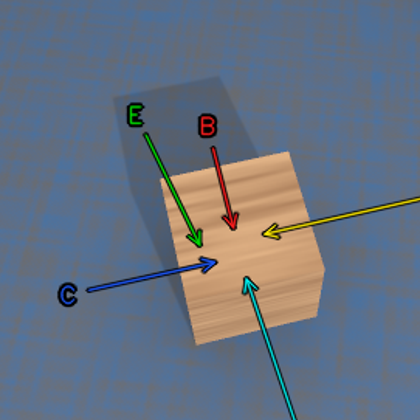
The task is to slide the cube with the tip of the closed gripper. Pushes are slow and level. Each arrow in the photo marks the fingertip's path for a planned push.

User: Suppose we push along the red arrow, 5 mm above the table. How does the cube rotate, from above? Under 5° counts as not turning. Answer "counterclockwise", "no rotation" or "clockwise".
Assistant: no rotation

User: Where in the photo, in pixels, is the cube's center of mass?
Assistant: (241, 250)

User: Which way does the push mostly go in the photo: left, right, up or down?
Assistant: down

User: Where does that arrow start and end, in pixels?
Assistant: From (212, 147) to (233, 227)
